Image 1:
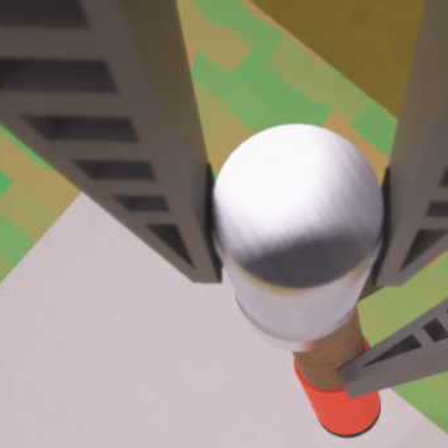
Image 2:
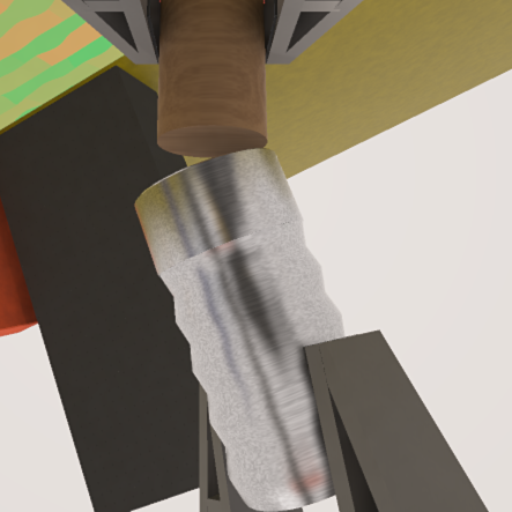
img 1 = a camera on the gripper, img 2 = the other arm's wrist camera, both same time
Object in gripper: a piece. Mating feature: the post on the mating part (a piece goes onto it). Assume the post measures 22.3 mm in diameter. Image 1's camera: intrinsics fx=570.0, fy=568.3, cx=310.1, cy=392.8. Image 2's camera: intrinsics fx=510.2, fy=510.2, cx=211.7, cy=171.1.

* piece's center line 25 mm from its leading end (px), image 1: (297,264)
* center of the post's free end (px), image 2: (212,143)
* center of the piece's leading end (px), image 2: (205,180)
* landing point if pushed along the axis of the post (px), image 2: (205,147)
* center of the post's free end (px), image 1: (314,305)
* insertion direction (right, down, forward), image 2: [0.00, -0.97, 0.24]
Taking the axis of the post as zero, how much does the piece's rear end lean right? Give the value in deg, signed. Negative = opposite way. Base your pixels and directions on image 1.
6
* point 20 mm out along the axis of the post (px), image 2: (212,242)
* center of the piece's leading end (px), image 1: (297,294)
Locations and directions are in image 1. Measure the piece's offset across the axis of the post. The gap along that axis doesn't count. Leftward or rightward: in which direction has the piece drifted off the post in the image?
Leftward
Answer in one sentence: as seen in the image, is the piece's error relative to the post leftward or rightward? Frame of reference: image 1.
Its error is leftward.
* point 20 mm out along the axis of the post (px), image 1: (300,262)
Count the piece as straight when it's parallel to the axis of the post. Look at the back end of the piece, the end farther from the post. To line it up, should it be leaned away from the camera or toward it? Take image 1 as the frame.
Away
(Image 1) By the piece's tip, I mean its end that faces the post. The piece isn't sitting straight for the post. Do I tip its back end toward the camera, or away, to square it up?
Away
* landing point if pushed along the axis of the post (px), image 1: (302,307)
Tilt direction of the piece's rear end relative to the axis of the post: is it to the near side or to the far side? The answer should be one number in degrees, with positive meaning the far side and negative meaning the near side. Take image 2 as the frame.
-1
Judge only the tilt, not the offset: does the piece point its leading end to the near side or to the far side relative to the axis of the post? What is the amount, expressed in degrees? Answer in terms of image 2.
1 degree to the far side
